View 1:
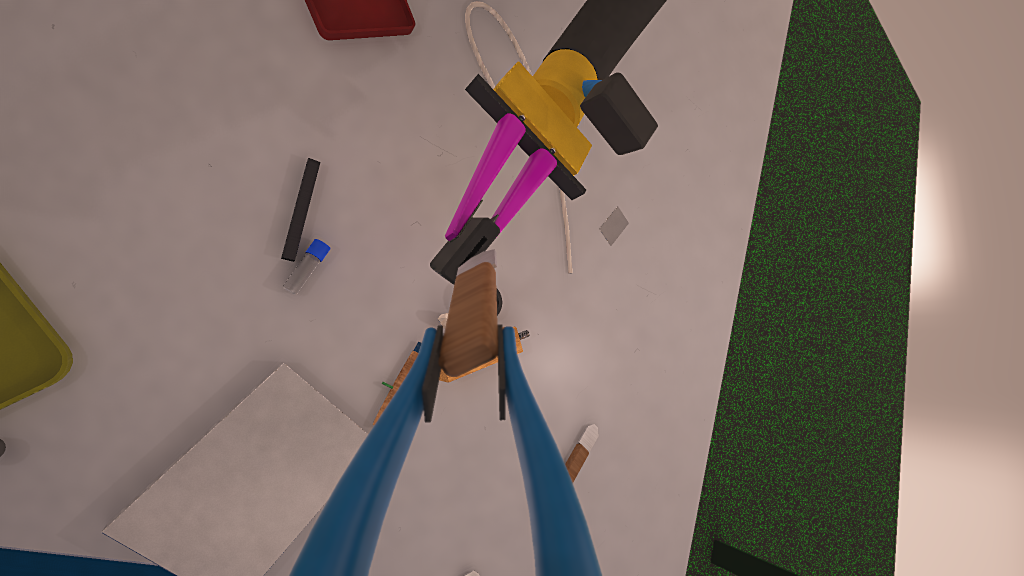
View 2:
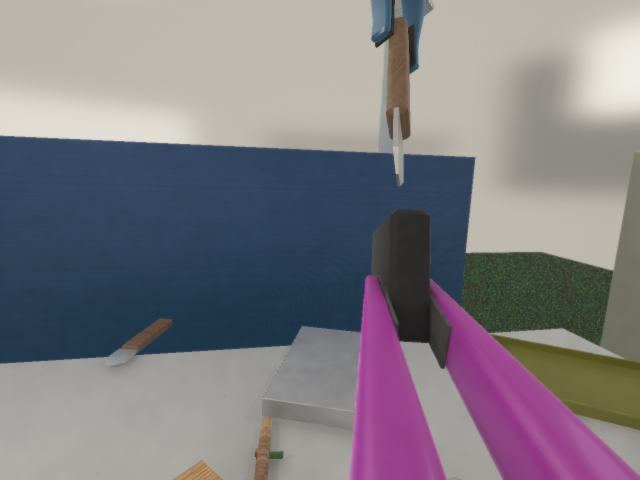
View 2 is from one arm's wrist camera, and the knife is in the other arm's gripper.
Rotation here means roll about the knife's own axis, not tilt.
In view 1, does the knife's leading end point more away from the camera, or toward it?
away

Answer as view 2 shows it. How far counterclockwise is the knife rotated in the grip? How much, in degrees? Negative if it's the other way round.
-27.9
